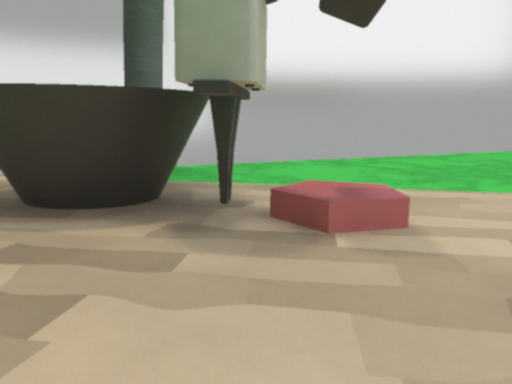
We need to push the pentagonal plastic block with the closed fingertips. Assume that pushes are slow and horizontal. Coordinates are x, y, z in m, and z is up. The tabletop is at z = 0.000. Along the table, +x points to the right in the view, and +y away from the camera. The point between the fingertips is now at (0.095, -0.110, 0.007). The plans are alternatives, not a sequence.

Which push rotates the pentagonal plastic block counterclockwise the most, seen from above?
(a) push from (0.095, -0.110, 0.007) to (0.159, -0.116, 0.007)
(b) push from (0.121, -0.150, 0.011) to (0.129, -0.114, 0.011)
(a)
